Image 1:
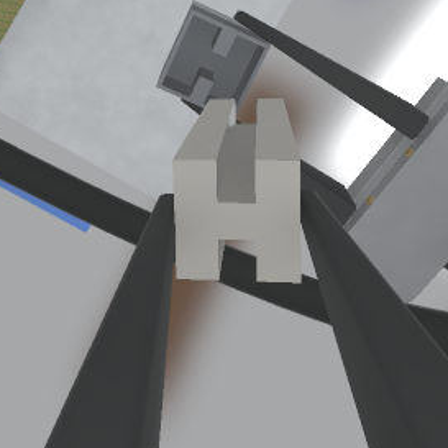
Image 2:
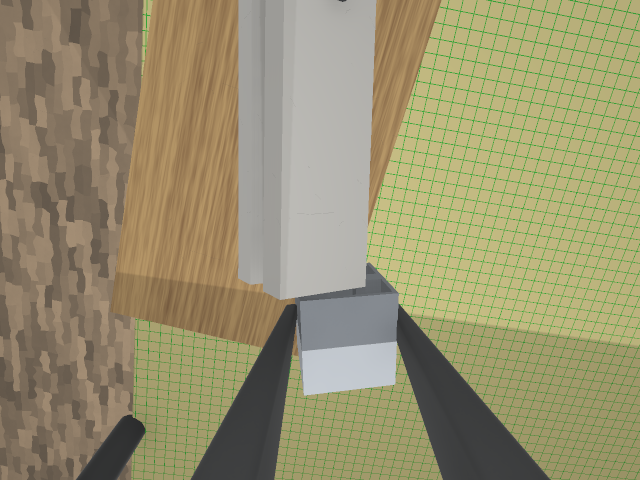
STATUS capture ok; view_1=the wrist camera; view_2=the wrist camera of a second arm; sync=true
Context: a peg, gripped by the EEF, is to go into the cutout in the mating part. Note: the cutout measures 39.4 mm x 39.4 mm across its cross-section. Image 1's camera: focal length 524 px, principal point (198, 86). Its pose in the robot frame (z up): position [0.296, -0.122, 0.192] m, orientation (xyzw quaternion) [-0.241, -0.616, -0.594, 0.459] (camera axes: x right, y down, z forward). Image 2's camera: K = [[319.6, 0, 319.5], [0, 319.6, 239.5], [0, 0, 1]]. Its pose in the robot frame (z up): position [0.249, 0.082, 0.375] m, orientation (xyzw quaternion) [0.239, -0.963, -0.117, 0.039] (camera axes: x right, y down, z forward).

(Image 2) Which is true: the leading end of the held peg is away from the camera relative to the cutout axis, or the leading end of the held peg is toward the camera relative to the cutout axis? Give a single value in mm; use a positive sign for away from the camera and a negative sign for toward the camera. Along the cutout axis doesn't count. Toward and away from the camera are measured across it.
-31.7
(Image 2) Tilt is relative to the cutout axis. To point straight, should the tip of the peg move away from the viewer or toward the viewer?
away
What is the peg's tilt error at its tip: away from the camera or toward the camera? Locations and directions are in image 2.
The tip is off by 9° toward the camera.
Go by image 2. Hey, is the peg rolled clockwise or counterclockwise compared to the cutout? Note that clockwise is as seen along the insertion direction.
Counterclockwise
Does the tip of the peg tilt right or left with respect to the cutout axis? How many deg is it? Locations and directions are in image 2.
Left, 3 degrees
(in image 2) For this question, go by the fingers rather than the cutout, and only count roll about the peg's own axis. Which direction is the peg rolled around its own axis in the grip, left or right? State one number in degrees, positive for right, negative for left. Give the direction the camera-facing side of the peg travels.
0
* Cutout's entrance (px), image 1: (212, 66)
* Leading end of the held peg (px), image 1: (246, 134)
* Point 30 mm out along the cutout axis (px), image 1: (213, 81)
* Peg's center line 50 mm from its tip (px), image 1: (243, 161)
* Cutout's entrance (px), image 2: (340, 279)
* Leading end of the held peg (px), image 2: (299, 282)
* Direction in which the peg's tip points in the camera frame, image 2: [-0.02, 1.00, 0.09]
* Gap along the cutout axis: 11.3 mm
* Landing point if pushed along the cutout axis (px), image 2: (300, 308)
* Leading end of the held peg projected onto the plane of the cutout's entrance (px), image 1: (245, 127)
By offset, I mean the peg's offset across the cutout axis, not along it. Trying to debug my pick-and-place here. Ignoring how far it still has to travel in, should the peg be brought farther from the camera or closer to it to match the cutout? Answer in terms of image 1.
Closer
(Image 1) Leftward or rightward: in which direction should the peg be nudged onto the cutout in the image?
Leftward
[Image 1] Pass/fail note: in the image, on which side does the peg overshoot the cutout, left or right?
Right
